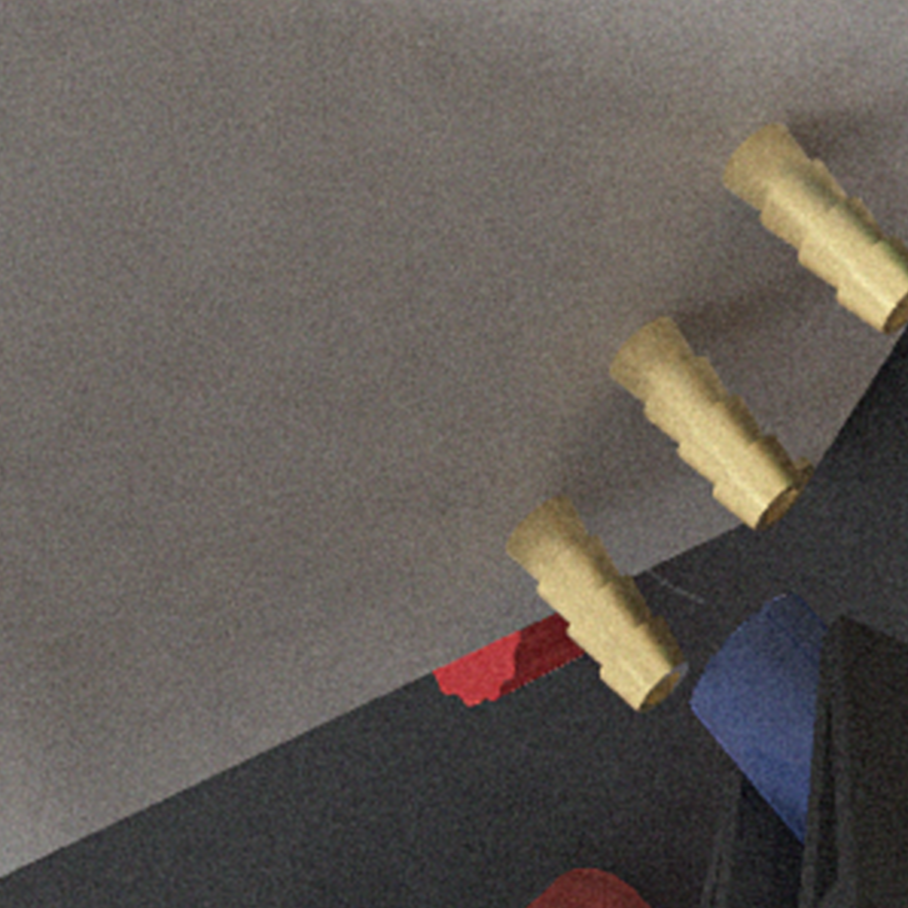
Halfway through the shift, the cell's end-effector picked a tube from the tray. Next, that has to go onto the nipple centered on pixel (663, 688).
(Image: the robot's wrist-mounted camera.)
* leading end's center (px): (744,649)
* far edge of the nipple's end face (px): (669,694)
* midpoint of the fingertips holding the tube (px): (857,724)
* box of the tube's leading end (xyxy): [688, 590, 797, 709]
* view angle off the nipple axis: 75 degrees
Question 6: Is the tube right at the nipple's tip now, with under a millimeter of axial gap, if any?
yes
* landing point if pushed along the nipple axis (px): (740,645)
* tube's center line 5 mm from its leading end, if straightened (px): (786,701)
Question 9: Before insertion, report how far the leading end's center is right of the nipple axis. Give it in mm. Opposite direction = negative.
6.1
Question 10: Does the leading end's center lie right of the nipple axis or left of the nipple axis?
right
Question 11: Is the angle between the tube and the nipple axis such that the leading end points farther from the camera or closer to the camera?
farther
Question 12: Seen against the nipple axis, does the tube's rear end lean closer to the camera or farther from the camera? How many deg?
closer, 2 degrees
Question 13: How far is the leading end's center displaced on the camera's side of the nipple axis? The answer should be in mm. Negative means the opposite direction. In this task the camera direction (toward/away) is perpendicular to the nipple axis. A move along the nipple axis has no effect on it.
-7.1
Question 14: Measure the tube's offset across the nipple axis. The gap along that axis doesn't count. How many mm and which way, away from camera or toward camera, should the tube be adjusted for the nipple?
7.1 mm toward the camera.
